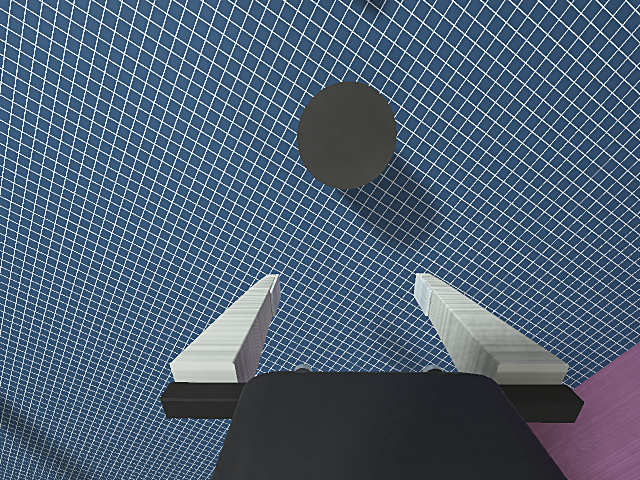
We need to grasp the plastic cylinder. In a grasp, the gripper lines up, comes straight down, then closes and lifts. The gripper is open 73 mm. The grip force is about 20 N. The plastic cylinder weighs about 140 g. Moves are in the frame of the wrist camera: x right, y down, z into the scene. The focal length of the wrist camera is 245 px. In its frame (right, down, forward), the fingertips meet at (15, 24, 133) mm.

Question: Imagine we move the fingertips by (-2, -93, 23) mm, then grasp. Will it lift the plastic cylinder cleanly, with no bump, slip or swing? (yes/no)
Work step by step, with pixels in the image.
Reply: Open fingertips: (283, 133) and (397, 130)
Their height above the table: 40 mm
Way in: clear.
The fingers overlap it by 24 mm from their tips.
Width at the pads: 54 mm
Once gripped, the pads press on it head-on.
Weight: about 140 g
Center of mass: (342, 140), 5 mm horizontally from the middle of where it's gripped
The pads can hold that.
Answer: yes
